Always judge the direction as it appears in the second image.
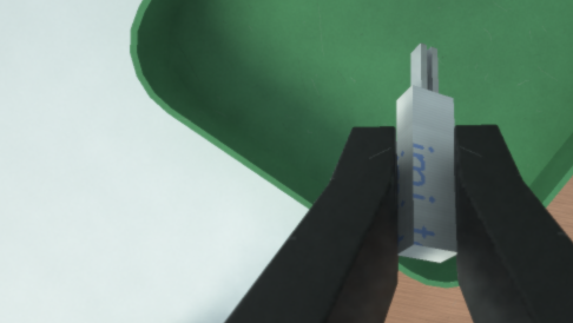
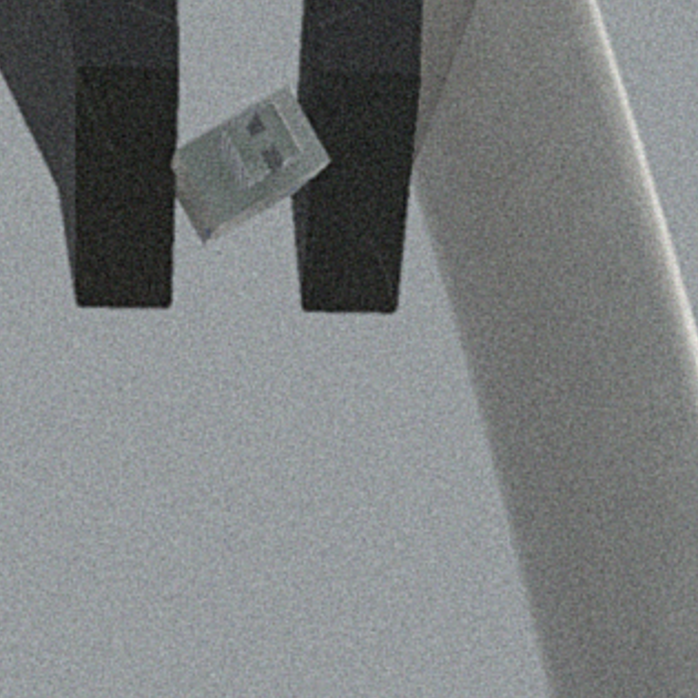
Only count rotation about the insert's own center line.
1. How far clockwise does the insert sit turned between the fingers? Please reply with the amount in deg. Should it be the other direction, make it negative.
-31
